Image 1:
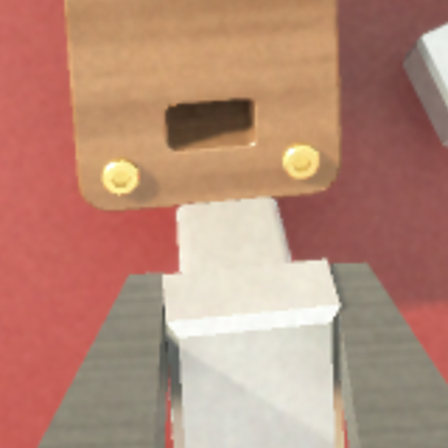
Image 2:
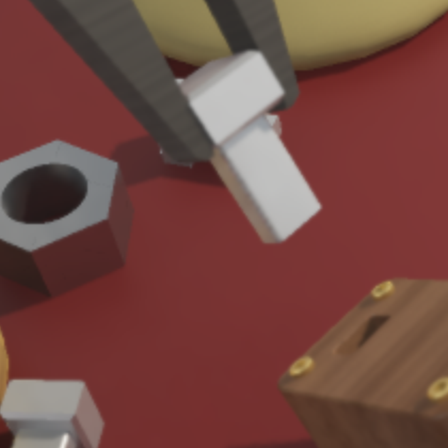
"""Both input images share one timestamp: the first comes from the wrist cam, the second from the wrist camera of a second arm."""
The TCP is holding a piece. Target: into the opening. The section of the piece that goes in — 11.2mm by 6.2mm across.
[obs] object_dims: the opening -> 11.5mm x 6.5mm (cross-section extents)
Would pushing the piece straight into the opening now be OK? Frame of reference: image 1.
Yes. It's lined up and straight, so slide it straight in.
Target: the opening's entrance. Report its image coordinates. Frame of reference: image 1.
(211, 125)
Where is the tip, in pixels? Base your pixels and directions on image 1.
(228, 226)
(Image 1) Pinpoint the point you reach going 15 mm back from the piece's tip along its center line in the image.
(241, 303)
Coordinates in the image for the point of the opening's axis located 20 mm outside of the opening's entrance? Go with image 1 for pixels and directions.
(224, 203)
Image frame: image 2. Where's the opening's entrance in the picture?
(361, 334)
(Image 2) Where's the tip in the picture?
(292, 224)
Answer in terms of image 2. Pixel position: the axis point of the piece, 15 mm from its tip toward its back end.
(247, 153)
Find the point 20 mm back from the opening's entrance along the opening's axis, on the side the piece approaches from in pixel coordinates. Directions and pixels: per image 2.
(307, 247)
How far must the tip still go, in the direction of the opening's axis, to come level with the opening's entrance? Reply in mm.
25.1 mm
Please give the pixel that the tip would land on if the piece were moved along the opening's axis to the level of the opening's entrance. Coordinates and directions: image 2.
(361, 334)
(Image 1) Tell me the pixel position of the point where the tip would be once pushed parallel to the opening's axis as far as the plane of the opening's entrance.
(211, 126)
